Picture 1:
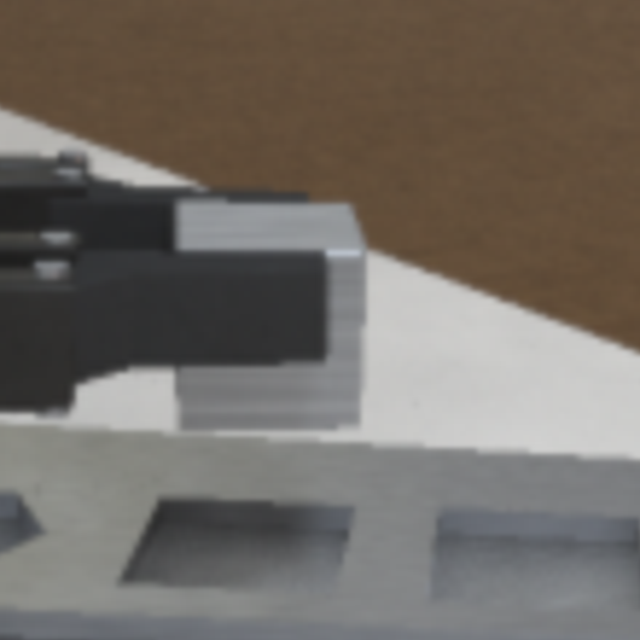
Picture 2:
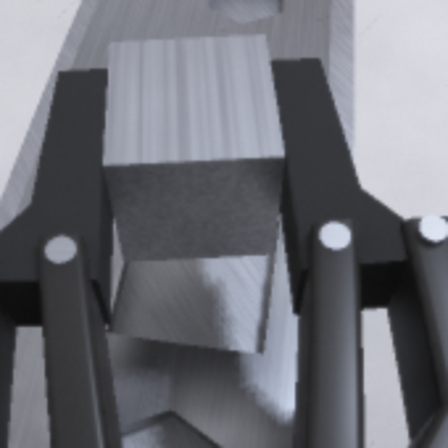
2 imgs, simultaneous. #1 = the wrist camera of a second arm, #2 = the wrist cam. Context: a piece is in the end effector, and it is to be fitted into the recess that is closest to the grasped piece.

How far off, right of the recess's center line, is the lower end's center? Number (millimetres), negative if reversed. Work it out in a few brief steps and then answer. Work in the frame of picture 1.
Lower end at [265, 398], recess at [243, 542]
Gap along the axis ≈ 27.5 mm
Pushed straight in, it lands at [261, 543]
Its miss has a component of 18.3 px right
Scale that way ≈ 5.86 px/mm
Offset = 18.3 / 5.86 = 3.1 mm
Answer: 3.1
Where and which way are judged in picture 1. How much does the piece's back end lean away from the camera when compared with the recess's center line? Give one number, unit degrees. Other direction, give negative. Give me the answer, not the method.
0
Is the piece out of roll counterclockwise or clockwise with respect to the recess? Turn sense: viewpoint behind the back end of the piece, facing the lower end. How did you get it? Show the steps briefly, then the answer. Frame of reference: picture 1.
Across its lower end, its midline runs from [175, 399] to [351, 397]
Matched to the recess, that would run from [177, 393] to [351, 403]
So it's rolled about 11° counterclockwise
Answer: counterclockwise
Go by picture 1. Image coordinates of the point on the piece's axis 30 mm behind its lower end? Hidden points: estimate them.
[269, 229]
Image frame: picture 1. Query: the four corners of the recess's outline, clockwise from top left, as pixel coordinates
[160, 495], [355, 506], [334, 594], [115, 584]
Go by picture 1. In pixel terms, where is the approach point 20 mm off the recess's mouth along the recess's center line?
[245, 437]
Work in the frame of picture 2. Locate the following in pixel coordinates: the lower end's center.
[195, 197]
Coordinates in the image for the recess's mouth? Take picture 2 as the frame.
[196, 275]
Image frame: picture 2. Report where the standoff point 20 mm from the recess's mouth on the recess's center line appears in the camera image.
[194, 229]
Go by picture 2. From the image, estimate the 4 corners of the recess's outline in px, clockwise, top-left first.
[138, 205], [279, 221], [263, 354], [106, 332]
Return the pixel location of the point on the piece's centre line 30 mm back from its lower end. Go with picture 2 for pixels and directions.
[190, 97]
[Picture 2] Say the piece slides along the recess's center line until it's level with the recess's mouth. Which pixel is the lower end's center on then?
[199, 264]
